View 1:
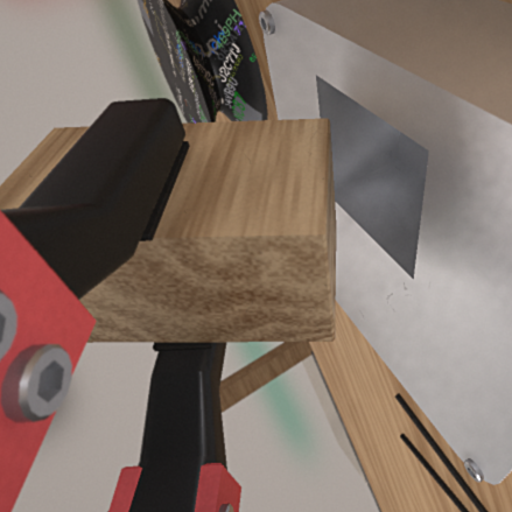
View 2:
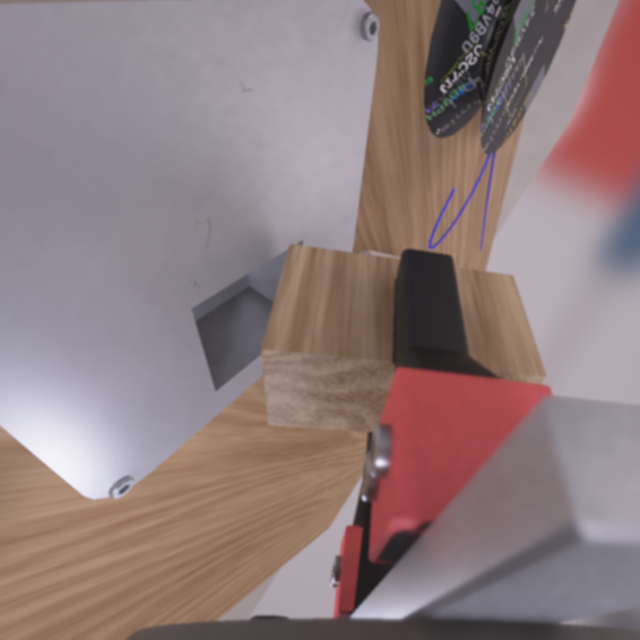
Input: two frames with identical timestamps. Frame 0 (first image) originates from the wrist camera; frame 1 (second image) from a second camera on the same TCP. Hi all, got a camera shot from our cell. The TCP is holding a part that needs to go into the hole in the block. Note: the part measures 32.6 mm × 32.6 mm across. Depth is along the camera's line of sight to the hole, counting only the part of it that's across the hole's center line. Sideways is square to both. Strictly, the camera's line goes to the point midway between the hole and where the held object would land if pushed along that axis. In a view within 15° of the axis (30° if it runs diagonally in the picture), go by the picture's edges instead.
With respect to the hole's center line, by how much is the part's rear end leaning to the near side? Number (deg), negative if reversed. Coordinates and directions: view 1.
-23
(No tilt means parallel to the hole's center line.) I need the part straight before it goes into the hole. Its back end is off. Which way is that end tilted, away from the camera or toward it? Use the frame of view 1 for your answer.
Away from the camera.
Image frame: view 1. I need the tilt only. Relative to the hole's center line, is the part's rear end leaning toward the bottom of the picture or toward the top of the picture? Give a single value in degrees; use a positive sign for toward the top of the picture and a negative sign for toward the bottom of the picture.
26
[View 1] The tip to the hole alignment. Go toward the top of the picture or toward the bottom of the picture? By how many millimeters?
up, 6 mm
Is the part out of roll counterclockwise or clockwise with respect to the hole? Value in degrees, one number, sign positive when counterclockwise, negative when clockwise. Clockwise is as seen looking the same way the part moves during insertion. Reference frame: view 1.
0
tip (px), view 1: (332, 228)
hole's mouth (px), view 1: (365, 177)
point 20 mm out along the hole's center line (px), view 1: (283, 218)
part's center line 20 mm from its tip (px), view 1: (237, 230)
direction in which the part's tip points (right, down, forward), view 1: [1.00, -0.02, -0.06]
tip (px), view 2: (278, 334)
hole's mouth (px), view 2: (258, 316)
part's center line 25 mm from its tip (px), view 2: (376, 344)
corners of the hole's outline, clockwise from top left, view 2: (191, 308), (303, 239), (302, 321), (215, 391)
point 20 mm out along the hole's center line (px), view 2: (314, 355)
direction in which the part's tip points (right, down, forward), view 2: [-0.98, -0.12, -0.16]
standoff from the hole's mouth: 11 mm
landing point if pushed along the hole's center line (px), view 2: (245, 311)
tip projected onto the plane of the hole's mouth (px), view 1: (376, 205)
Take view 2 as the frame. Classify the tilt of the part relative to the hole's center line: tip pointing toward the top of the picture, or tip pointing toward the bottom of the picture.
down
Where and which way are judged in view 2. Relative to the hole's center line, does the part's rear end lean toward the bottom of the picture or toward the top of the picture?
up
